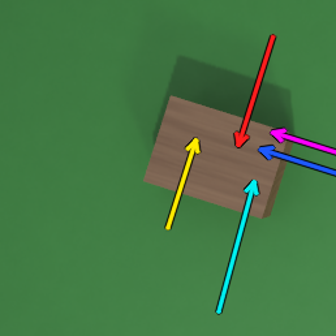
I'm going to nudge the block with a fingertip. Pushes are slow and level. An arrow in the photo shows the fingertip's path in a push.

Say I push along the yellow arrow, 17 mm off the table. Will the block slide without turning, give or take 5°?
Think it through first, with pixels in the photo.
The push goes from (167, 227) to (195, 140).
In the photo, it goes mostly up.
The center of mass is at (222, 158). Projected to the push's height, it's at (218, 157).
The push's line passes left of the center of mass.
Pushing up, left of the center of mass, turns it clockwise.
Answer: No
